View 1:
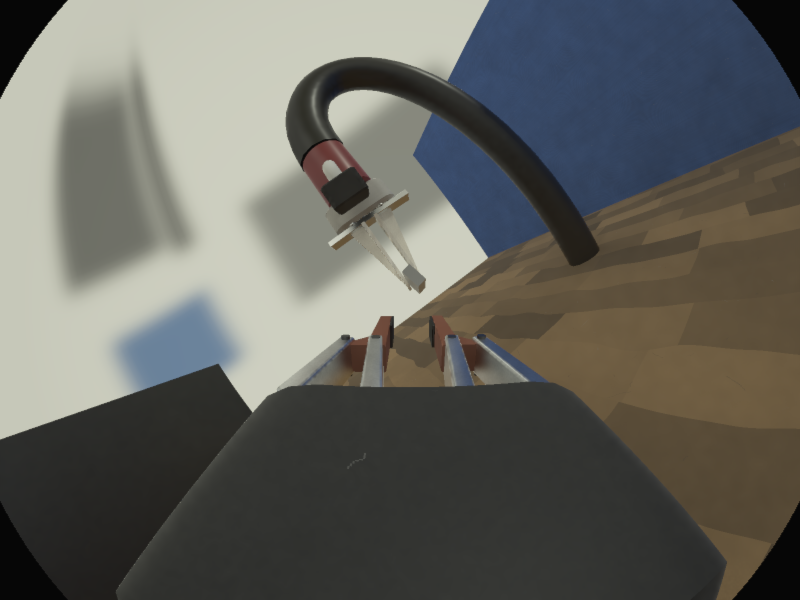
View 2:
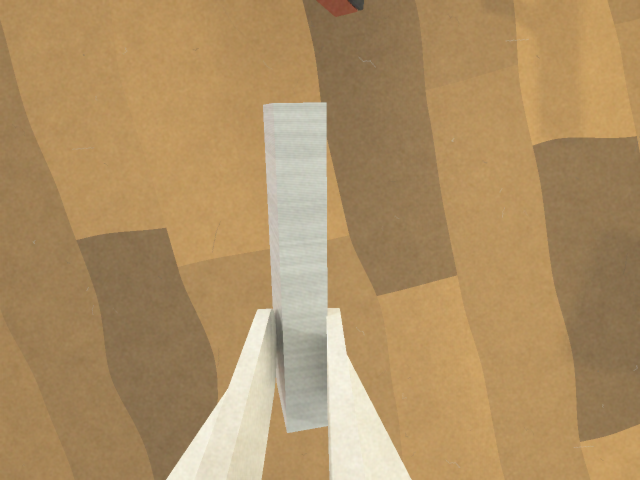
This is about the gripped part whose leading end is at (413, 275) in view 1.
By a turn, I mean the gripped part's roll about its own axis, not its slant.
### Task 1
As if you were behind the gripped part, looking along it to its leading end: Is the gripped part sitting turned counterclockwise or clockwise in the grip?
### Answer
clockwise
